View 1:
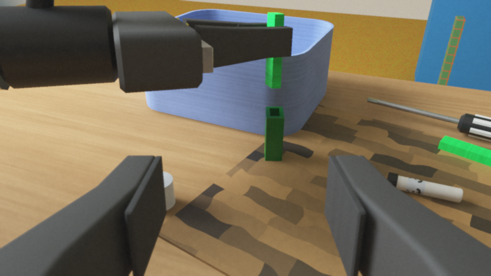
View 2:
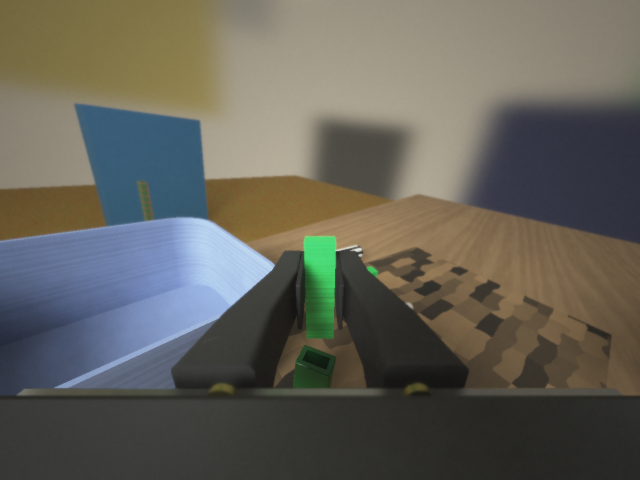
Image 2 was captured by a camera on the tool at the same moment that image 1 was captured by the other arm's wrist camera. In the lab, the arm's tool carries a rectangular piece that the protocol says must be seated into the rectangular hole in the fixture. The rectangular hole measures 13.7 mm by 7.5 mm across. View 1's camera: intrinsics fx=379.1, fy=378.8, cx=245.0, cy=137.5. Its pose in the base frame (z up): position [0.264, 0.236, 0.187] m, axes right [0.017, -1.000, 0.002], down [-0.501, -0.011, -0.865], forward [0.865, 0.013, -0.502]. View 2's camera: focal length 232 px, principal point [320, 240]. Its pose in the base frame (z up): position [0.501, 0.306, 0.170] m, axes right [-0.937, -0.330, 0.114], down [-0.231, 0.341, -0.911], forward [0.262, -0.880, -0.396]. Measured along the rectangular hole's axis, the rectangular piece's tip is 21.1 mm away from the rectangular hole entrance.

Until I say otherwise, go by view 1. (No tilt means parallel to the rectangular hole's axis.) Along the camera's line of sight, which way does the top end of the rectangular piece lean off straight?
Away from the camera
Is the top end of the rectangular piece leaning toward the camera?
No
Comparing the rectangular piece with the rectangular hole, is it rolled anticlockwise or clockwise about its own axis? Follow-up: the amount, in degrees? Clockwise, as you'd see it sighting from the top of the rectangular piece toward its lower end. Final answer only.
anticlockwise, 19.3°
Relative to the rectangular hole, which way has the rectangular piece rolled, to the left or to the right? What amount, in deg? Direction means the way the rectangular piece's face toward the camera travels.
right, 19.3°
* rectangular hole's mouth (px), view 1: [274, 111]
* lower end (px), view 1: [272, 85]
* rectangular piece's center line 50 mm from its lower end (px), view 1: [275, 13]
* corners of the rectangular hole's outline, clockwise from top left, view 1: [269, 107], [279, 108], [280, 116], [270, 116]
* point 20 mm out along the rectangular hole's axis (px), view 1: [276, 87]
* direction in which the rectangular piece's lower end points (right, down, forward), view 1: [-0.01, 0.92, 0.39]
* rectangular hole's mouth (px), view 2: [316, 359]
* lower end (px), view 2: [319, 333]
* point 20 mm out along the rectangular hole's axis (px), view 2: [320, 331]
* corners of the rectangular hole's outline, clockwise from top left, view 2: [307, 349], [330, 358], [326, 369], [302, 360]
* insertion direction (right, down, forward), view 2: [-0.11, 0.91, 0.40]
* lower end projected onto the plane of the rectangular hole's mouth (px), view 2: [315, 362]
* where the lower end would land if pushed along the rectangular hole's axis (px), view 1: [271, 112]
